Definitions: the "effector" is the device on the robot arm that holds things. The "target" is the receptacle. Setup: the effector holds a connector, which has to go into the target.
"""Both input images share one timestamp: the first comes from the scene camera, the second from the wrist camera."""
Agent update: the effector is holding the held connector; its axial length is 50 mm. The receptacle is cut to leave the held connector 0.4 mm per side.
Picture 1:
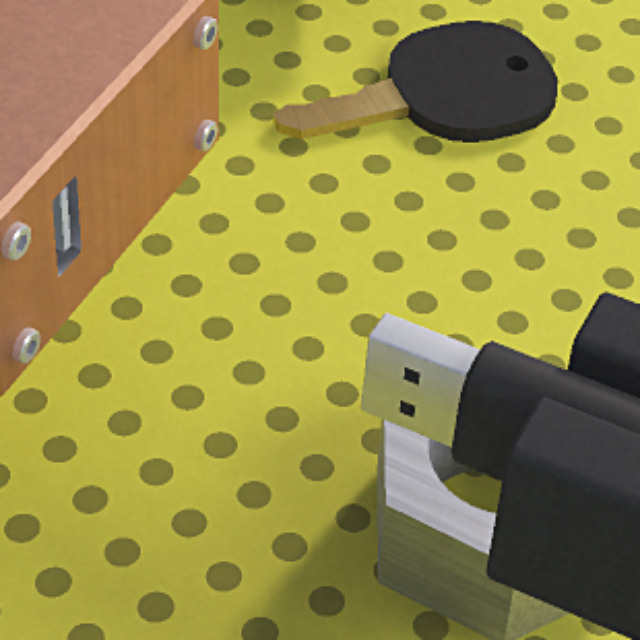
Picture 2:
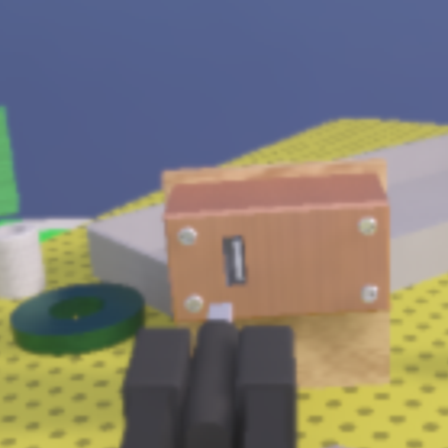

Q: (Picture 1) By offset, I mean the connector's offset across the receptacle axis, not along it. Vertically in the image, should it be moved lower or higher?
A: Higher
